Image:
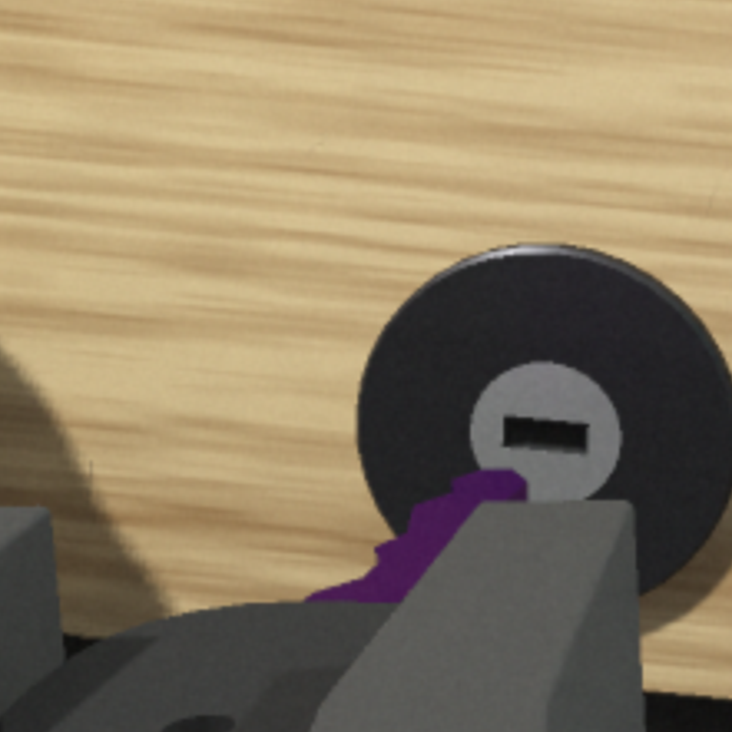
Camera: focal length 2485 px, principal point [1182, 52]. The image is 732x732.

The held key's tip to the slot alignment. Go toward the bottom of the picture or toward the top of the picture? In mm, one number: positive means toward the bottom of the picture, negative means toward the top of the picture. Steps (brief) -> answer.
Leading end at [499, 481], slot at [545, 435]
Gap along the axis ≈ 13.5 mm
Pushed straight in, it lands at [546, 427]
Its miss has a component of 8.2 px toward the top of the picture
Scale that way ≈ 11.63 px/mm
Offset = 8.2 / 11.63 = 0.7 mm
=> 0.7

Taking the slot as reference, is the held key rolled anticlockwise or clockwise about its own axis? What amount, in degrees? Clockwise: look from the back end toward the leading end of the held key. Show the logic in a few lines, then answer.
Across its leading end, its midline runs from [498, 468] to [500, 495]
Matched to the slot, that would run from [500, 468] to [498, 495]
So it's rolled about 6° anticlockwise
=> Anticlockwise, 6 degrees

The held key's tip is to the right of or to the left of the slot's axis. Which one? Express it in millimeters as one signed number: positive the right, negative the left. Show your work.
Leading end at [499, 481], slot at [545, 435]
Gap along the axis ≈ 13.5 mm
Pushed straight in, it lands at [546, 427]
Its miss has a component of 1.4 px to the right
Scale that way ≈ 12.04 px/mm
Offset = 1.4 / 12.04 = 0.1 mm
=> 0.1

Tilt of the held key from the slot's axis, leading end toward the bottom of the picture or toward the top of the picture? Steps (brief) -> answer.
Leading end at [499, 481]
30 mm back along its center line: [346, 621]
If it were straight, that would be at [367, 635]
The difference has a component of 14.0 px toward the top of the picture
At about 14.53 px/mm, that's 14.0 / 14.53 = 1.0 mm
Its back end leans asin(1.0 / 30) = 2° that way, so its leading end points toward the bottom of the picture
=> Down

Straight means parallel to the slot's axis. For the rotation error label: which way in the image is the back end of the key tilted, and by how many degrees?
Left, 3°
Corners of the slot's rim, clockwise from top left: [504, 415], [589, 423], [587, 455], [502, 447]
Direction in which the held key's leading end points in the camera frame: [0.06, -0.13, 0.99]
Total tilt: 3 degrees
